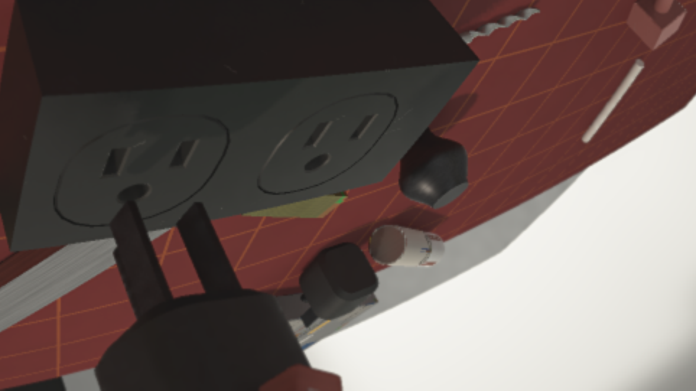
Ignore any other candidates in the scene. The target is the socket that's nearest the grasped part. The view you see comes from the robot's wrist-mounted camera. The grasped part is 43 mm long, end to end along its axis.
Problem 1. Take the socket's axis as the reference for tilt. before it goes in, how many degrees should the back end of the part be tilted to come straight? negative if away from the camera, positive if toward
-2°

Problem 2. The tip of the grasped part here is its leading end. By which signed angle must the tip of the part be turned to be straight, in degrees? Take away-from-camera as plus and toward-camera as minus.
-2°

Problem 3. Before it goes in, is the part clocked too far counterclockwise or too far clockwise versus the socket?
clockwise

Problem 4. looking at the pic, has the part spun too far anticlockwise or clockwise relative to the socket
clockwise

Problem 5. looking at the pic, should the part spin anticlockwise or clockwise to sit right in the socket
anticlockwise

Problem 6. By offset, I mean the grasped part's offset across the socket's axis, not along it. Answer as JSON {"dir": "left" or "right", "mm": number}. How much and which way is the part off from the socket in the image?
{"dir": "left", "mm": 3.5}

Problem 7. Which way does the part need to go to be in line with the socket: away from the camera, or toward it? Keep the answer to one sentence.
It needs to go away from the camera.
